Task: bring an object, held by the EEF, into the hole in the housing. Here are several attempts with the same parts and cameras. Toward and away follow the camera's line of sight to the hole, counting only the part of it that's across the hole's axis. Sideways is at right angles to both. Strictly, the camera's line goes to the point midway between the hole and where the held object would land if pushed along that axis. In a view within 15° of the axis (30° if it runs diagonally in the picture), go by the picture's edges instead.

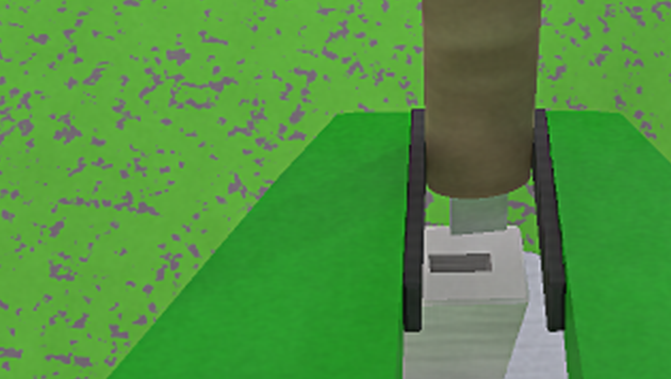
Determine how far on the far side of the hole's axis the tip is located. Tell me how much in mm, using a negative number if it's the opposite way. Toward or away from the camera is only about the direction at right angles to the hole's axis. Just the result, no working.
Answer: 1
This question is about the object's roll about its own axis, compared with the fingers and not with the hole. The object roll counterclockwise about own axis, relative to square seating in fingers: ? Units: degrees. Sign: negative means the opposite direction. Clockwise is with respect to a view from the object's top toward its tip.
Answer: 6.5
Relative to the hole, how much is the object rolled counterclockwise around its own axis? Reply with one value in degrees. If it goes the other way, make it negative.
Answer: 1.0
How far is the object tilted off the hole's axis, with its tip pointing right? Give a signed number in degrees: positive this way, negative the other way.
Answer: 6.8
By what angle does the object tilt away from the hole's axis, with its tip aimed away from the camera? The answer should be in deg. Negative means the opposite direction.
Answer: 3.4
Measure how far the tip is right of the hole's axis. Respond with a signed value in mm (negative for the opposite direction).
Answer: 1
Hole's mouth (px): (460,263)

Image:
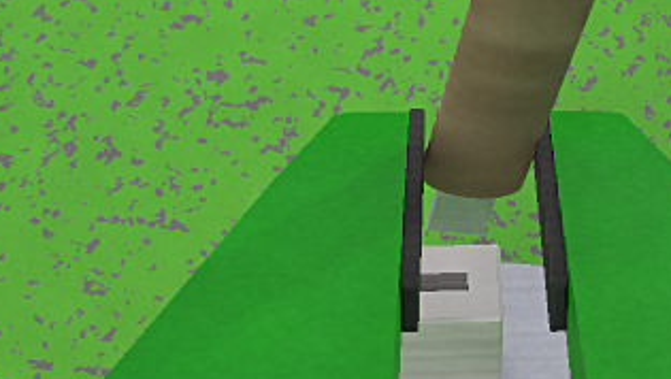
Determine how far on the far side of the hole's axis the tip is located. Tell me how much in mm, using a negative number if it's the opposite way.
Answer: 0
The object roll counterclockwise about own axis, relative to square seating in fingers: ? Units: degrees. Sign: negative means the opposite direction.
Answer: 0.0
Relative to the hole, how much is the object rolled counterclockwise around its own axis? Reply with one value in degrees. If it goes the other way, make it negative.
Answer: -1.8
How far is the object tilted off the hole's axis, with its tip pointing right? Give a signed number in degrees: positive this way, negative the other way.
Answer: -10.0
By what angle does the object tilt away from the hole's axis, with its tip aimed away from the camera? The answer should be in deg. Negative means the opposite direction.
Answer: 0.6
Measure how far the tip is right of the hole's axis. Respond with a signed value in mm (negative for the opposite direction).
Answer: 2
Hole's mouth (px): (437,282)

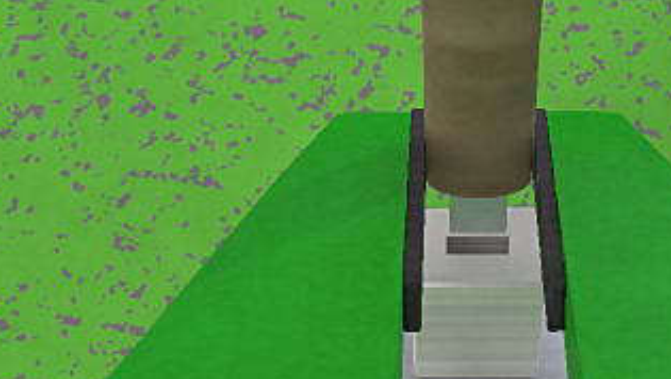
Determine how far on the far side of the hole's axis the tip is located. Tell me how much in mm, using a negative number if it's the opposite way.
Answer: 0
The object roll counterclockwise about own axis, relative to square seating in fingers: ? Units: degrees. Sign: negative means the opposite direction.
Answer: 0.0
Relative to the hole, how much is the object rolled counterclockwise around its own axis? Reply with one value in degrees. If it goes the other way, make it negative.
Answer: 0.0
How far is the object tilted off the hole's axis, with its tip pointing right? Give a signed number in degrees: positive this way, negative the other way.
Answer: 0.0
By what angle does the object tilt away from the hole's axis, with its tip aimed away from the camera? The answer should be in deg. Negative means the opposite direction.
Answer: 0.0
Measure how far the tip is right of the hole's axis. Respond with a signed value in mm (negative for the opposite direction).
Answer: 0
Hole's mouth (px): (477,245)

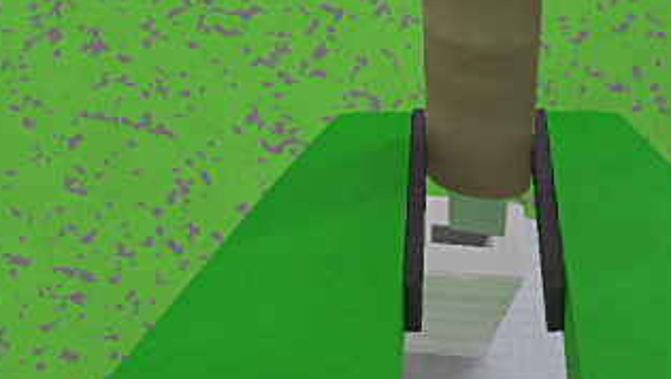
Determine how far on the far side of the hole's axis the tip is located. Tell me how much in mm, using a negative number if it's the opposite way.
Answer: -3
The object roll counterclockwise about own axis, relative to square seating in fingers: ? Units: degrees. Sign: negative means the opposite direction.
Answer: -10.9
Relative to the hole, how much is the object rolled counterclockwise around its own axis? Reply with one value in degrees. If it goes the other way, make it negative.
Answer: -10.9
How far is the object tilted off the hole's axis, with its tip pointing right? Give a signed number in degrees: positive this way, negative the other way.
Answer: 11.2
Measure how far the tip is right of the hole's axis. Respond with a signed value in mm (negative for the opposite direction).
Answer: 1
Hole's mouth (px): (461,236)

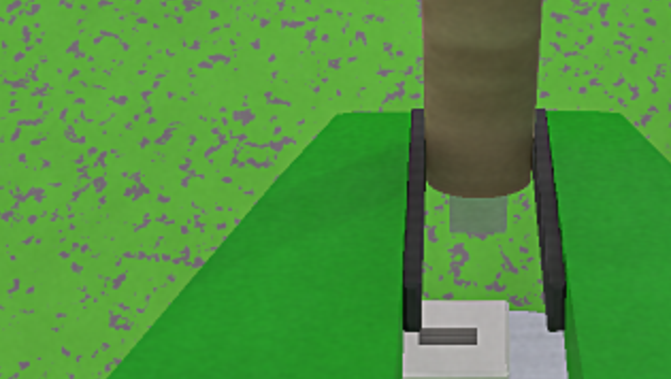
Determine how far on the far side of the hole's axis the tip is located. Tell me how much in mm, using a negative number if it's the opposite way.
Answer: 1
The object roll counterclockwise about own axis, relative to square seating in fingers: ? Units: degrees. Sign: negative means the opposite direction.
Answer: 0.0
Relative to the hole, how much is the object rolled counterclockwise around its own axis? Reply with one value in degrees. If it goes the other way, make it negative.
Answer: 0.0
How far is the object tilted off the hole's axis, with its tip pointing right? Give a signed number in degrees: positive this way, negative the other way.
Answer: 0.0
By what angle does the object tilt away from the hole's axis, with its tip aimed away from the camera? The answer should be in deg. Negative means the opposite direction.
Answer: 0.0
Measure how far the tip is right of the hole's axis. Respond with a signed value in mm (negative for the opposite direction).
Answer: 3
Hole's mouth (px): (447,336)

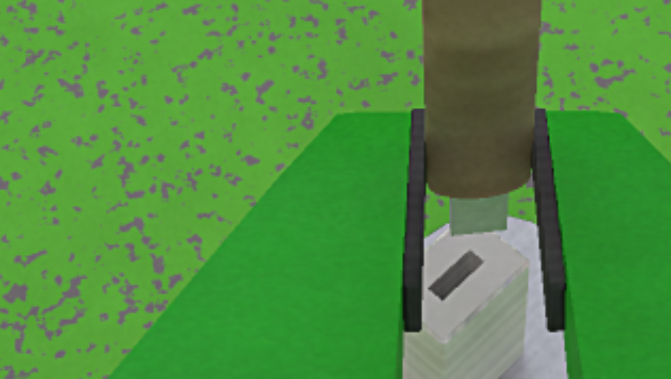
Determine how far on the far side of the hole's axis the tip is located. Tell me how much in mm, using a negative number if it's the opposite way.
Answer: 0
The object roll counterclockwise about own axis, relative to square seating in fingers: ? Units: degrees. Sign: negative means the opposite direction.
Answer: 6.8
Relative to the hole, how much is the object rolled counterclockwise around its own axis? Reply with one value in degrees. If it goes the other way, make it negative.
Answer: -39.6
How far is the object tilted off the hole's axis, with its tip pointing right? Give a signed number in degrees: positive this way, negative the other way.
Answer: 0.0
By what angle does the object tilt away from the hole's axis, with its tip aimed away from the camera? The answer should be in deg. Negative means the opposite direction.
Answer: 0.0
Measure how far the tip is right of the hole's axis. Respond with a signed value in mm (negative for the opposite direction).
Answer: 2
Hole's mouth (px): (456,274)
